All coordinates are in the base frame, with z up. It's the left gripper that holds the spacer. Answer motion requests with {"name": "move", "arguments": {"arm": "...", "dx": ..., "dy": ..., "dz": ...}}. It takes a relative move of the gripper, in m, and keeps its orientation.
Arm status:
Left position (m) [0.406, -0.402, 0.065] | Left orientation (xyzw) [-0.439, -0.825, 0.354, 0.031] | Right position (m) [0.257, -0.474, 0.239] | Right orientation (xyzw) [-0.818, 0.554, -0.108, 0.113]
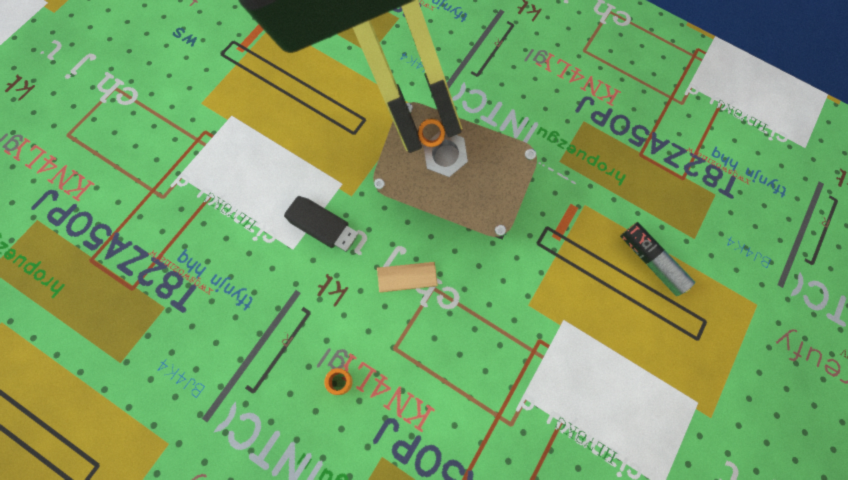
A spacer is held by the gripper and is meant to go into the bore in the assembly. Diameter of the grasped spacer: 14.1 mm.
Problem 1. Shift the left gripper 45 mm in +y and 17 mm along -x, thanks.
{"name": "move", "arguments": {"arm": "left", "dx": -0.017, "dy": 0.045, "dz": 0.000}}
